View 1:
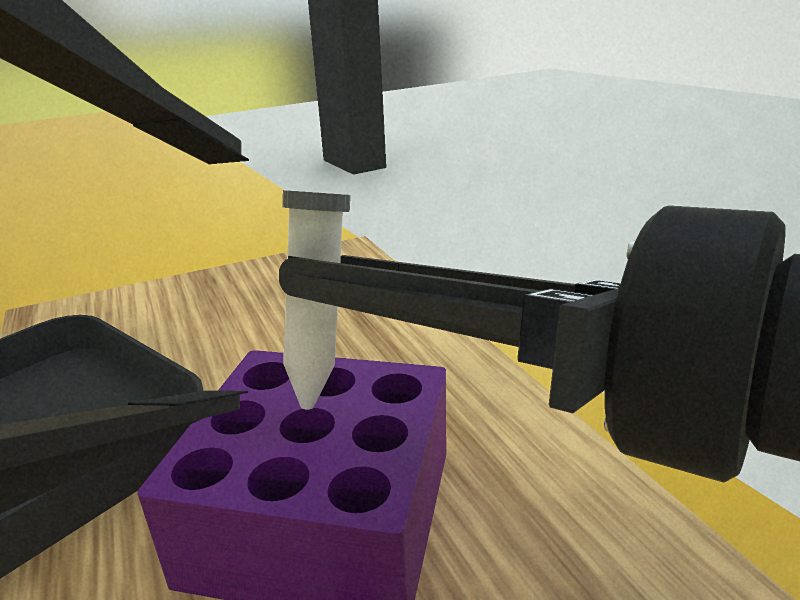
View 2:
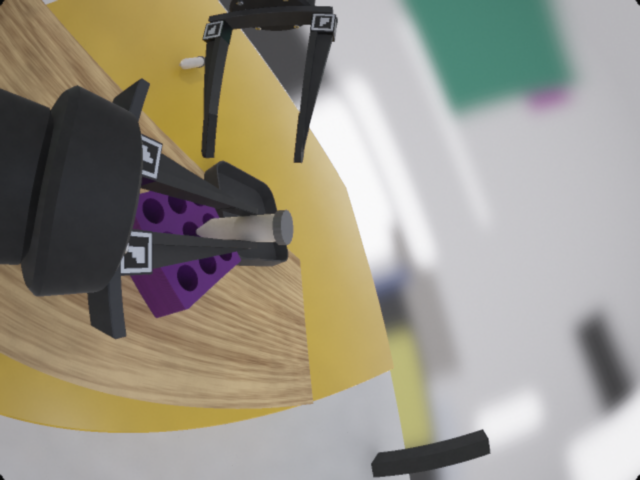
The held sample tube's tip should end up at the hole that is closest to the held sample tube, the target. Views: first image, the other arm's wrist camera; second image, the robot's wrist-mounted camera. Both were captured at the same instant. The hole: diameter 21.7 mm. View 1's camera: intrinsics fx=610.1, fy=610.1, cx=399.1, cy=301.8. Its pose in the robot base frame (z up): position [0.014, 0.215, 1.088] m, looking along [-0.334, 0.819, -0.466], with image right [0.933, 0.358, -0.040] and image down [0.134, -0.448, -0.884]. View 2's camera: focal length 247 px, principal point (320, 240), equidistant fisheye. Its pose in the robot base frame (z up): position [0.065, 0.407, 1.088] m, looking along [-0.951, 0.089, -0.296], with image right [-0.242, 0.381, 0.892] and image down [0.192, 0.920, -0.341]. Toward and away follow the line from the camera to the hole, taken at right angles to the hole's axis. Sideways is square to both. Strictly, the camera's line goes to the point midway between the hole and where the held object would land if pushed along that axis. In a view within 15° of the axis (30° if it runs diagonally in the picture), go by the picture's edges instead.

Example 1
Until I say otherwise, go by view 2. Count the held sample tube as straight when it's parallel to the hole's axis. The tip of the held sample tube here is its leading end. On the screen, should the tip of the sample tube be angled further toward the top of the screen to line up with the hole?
No
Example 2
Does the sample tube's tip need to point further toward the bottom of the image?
Yes
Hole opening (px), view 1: (307, 424)
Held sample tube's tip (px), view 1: (307, 407)
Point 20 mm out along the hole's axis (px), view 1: (301, 382)
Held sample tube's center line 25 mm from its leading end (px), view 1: (310, 345)
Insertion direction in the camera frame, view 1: [0.04, 0.88, 0.47]
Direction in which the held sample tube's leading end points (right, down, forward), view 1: [-0.07, 0.98, 0.17]
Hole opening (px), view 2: (192, 232)
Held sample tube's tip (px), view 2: (198, 231)
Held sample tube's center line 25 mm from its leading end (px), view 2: (220, 230)
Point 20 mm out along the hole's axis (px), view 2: (207, 224)
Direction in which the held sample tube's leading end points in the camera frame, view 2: [-0.97, 0.02, 0.24]
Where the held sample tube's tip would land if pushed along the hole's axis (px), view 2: (192, 234)
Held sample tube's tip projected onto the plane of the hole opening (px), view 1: (309, 421)
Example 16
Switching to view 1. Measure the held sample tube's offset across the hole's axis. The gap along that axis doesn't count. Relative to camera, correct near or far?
Near
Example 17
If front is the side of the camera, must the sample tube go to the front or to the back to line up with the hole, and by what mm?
To the front, 2 mm.
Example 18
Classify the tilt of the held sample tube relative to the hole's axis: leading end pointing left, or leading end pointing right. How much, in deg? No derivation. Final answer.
Left, 10°
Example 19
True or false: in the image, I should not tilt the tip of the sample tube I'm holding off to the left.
True
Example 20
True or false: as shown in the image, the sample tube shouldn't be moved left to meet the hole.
False
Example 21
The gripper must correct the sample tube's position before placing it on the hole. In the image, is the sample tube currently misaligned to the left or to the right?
To the right
